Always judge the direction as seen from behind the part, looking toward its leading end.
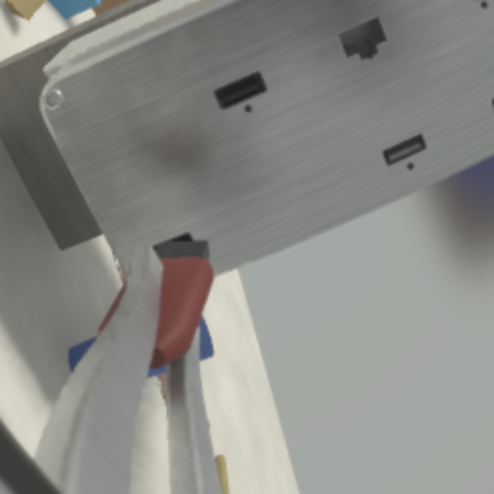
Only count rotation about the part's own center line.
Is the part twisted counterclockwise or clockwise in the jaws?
clockwise
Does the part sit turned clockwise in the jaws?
yes
